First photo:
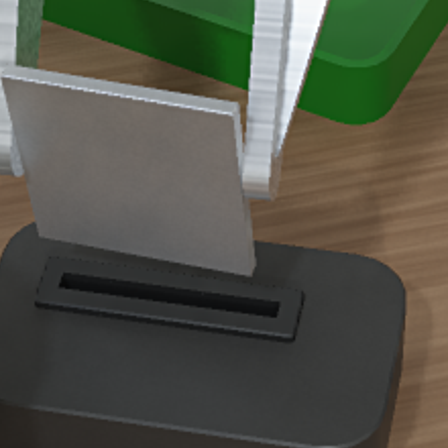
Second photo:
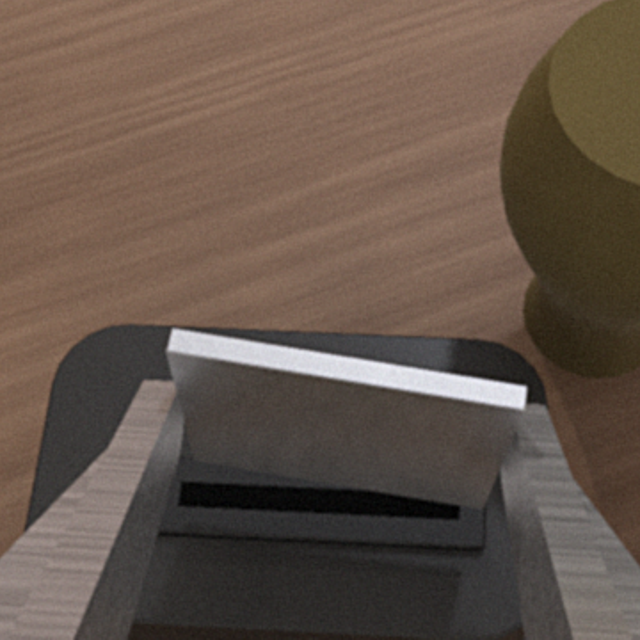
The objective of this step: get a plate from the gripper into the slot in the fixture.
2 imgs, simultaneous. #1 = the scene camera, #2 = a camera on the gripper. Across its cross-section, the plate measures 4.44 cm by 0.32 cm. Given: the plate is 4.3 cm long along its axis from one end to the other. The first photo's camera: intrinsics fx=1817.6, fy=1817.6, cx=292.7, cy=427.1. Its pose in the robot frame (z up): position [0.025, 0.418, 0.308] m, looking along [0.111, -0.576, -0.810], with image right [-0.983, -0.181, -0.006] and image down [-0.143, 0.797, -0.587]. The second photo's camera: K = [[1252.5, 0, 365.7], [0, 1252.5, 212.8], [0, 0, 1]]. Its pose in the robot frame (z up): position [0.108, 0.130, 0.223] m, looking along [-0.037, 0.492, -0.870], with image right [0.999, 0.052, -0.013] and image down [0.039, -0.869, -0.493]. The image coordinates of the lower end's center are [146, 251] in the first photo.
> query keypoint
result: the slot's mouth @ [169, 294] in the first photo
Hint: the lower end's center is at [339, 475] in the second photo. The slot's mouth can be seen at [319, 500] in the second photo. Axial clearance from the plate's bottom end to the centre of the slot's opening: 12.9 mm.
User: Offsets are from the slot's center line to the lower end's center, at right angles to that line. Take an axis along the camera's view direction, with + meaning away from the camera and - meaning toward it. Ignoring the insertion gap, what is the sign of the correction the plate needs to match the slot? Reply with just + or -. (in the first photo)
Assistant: -

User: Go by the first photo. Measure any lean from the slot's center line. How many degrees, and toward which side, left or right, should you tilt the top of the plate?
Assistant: 3 degrees, right

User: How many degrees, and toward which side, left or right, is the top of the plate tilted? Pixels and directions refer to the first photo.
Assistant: 3 degrees, left

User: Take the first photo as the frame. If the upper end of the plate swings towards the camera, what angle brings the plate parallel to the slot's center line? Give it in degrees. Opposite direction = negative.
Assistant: 1

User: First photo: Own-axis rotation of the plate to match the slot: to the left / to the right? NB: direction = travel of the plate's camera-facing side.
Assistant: Right

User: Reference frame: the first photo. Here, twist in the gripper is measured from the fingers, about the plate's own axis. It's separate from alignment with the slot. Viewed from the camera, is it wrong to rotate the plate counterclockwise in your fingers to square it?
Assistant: No

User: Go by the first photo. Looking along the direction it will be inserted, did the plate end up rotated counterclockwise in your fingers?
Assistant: No

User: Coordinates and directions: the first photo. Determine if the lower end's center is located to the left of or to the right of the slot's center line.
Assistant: Left

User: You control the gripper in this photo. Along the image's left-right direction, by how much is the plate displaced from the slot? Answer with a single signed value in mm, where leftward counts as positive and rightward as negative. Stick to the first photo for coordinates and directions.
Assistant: +3.6 mm

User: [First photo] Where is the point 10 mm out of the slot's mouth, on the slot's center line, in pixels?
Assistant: [165, 262]

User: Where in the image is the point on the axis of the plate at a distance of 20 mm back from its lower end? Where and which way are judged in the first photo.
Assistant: [133, 179]

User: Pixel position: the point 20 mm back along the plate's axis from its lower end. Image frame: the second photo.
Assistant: [342, 431]

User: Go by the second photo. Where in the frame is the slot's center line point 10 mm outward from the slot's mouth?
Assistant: [316, 481]

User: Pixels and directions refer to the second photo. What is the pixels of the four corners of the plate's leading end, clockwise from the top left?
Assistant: [199, 441], [485, 489], [482, 509], [194, 460]

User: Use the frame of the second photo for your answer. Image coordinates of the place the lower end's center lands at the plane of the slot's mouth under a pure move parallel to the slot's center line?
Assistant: [342, 499]

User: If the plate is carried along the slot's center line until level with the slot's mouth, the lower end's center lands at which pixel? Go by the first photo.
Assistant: [151, 293]

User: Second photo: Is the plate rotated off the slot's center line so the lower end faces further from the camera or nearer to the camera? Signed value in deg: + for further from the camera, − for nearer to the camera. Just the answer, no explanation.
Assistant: 1
